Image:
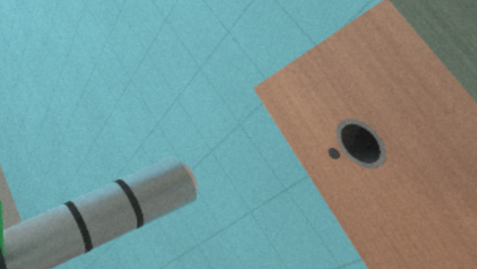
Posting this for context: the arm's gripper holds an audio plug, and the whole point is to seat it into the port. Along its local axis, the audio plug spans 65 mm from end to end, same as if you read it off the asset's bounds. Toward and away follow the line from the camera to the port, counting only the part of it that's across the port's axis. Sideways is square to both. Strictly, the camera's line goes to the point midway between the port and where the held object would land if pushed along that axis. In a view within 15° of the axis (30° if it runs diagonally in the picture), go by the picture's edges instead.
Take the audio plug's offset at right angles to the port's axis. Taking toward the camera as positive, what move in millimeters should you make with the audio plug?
-9.8 mm

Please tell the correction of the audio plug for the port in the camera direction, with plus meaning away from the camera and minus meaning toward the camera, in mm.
+9.8 mm

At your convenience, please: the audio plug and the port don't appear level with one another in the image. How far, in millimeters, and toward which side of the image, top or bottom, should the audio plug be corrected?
Toward the bottom, 4.5 mm

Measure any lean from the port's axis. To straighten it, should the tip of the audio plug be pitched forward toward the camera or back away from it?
The tip should be pitched back away from the camera.

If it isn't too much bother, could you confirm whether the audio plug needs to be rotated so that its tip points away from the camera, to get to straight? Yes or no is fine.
Yes

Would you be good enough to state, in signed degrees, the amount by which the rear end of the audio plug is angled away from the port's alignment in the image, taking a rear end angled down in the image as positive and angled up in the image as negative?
+3°
